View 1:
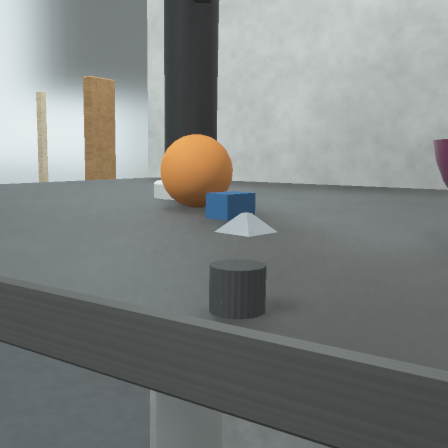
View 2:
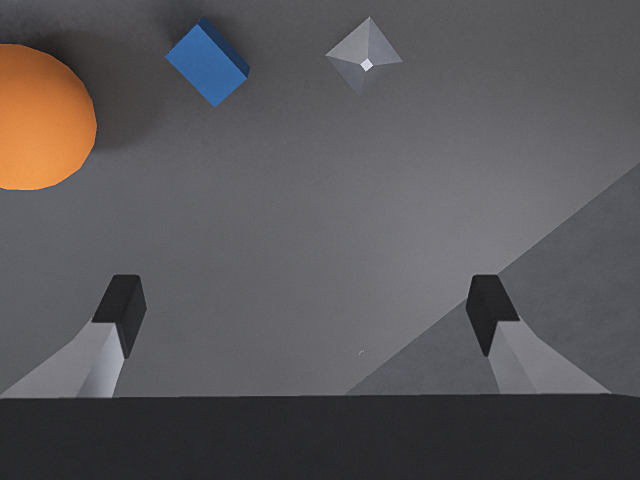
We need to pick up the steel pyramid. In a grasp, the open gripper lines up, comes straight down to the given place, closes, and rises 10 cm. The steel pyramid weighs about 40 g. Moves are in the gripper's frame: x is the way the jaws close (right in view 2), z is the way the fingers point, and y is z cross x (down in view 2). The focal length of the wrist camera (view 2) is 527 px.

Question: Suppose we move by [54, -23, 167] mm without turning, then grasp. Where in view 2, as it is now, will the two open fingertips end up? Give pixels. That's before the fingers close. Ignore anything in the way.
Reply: [312, 65] and [492, 67]

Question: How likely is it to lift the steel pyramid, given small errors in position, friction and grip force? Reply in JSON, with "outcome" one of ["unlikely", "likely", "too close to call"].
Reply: {"outcome": "unlikely"}

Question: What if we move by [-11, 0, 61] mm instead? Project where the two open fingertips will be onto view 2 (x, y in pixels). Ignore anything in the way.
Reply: [155, 195] and [402, 196]

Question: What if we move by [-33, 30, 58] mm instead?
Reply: [111, 260] and [344, 260]

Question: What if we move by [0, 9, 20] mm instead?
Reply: [162, 276] and [449, 276]

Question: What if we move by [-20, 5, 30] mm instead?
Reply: [111, 250] and [391, 250]

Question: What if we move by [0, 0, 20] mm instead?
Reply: [158, 254] and [452, 254]

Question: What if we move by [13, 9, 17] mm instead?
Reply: [199, 280] and [488, 280]

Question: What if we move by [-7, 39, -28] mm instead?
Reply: [118, 452] and [447, 448]
